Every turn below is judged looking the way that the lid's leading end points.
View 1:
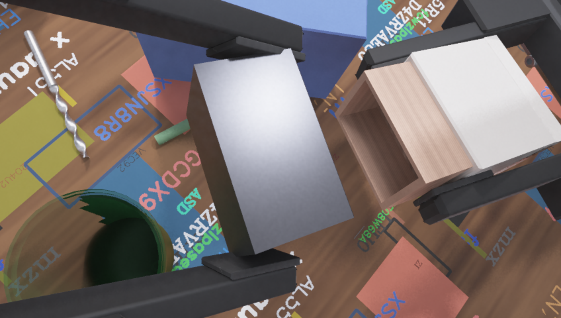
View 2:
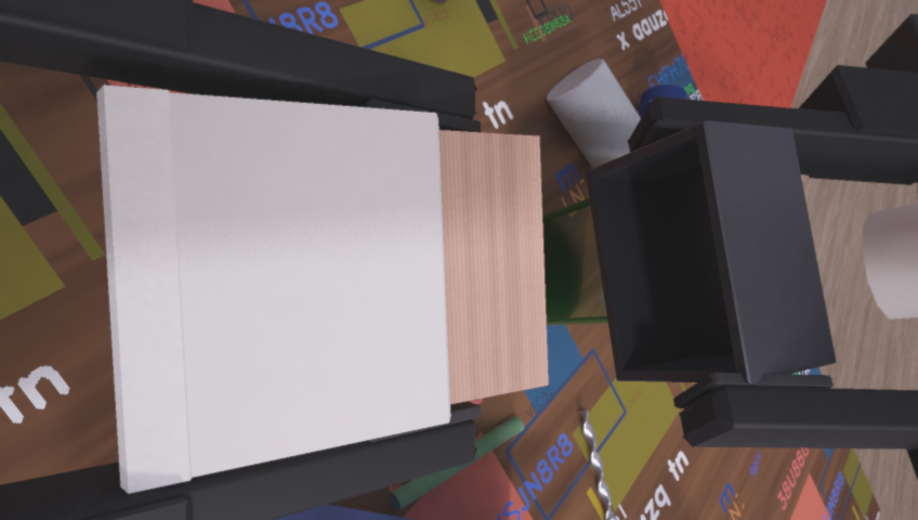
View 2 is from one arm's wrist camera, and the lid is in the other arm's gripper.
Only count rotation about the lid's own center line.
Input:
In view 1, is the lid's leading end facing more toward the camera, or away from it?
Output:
Away
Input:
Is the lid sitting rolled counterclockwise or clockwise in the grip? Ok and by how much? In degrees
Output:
Counterclockwise, 17°
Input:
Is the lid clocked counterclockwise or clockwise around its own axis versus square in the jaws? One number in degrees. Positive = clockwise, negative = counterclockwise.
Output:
-17
